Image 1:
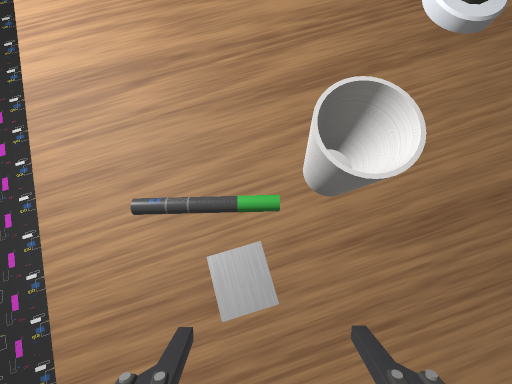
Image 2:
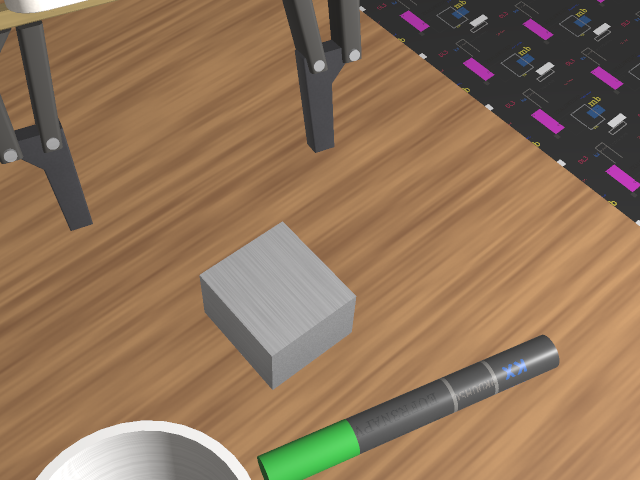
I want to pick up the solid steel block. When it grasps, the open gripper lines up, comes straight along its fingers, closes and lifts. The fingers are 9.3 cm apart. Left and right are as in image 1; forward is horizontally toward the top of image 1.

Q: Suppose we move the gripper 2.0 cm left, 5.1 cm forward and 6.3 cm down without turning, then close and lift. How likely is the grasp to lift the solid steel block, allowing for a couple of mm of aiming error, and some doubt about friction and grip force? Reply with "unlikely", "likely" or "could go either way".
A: could go either way
